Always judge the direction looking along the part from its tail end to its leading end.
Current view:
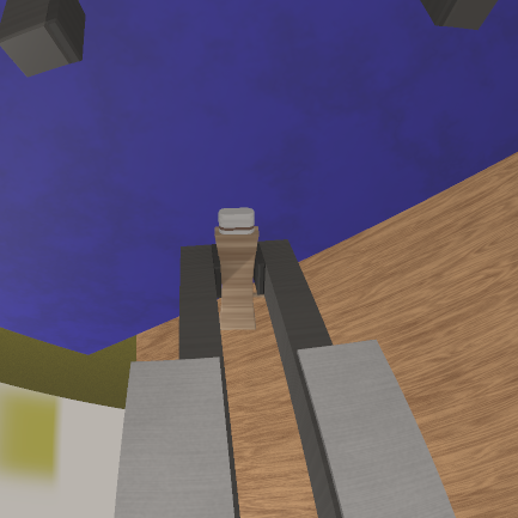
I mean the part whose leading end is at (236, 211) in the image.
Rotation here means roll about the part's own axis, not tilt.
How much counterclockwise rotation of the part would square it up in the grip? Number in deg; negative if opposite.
-5.7
